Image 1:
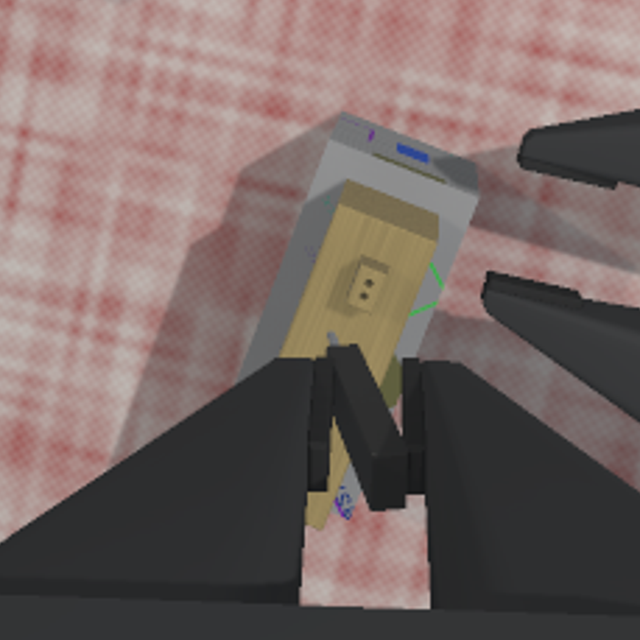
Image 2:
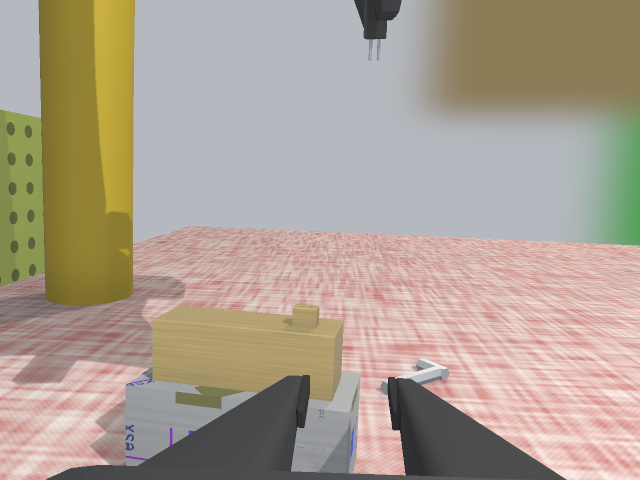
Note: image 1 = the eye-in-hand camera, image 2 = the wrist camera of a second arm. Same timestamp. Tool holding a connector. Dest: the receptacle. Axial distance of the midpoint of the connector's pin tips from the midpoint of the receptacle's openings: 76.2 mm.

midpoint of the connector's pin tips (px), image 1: [330, 345]
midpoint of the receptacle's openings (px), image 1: [366, 290]
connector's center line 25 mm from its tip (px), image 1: [380, 459]
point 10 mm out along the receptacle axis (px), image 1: [362, 308]
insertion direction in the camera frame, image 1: [0.11, -0.10, 0.99]
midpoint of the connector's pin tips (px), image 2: [374, 60]
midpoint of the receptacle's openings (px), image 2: [306, 306]
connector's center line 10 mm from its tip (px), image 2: [375, 24]
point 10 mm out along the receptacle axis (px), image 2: [307, 275]
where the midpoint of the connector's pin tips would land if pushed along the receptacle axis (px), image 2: [361, 306]
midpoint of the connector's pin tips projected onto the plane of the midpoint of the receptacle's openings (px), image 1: [370, 189]
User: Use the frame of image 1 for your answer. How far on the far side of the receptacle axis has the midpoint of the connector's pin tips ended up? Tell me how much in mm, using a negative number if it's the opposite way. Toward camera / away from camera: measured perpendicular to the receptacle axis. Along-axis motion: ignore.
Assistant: -18
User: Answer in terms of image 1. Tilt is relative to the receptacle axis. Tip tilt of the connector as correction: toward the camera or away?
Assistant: As correction, the tip should be tilted 2° away from the camera.
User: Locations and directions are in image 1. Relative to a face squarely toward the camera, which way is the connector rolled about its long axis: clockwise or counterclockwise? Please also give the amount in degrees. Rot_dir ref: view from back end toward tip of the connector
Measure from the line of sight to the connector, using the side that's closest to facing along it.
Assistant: Unclear from this view: probably between 43° clockwise and 10° clockwise. A closer look or another angle would help.
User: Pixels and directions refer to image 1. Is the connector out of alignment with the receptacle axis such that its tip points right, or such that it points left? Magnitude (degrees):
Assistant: left, 17°
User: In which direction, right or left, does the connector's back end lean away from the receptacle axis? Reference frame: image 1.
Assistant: right
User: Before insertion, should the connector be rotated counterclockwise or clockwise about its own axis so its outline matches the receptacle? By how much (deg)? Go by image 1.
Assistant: Hard to tell from this view: somewhere between 31° clockwise and 1° counterclockwise. A closer look or another angle would help.
